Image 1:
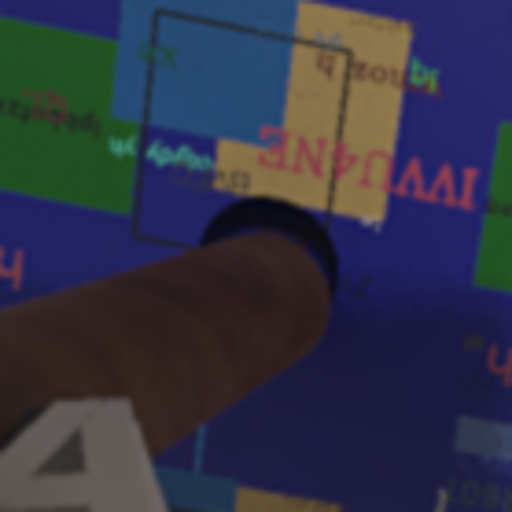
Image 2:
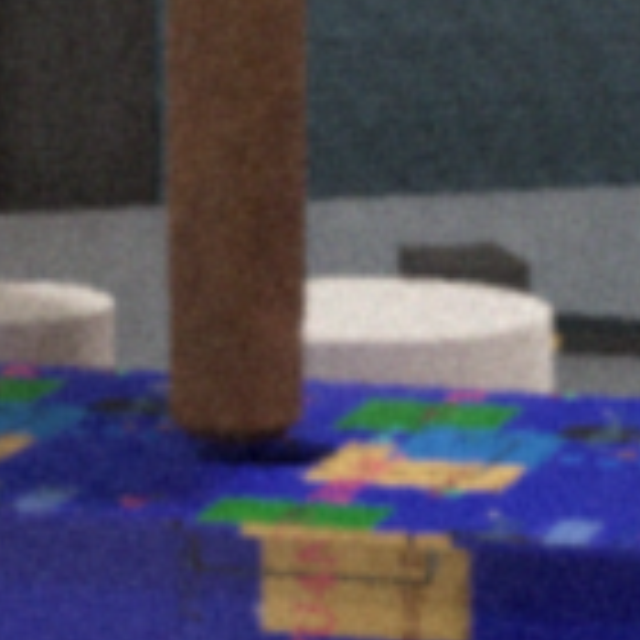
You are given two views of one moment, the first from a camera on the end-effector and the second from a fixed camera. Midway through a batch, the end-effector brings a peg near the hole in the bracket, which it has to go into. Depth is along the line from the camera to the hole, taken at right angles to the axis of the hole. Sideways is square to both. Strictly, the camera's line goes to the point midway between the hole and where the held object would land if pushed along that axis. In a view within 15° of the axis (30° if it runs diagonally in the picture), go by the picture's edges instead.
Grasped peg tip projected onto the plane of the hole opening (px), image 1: (274, 295)
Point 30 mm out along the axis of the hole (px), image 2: (266, 184)
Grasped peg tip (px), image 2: (236, 433)
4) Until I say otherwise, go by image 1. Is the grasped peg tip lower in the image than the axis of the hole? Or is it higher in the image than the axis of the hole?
Lower
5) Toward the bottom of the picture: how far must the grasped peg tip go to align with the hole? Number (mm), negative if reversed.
-3.2
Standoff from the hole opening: 2.2 mm
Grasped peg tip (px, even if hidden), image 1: (268, 298)
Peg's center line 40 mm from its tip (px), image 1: (105, 376)
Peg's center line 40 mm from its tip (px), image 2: (236, 73)
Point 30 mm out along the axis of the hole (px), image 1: (158, 311)
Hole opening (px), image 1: (268, 266)
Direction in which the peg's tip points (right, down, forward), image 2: [-0.01, 0.99, 0.16]
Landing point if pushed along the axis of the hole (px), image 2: (236, 452)
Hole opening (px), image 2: (266, 452)
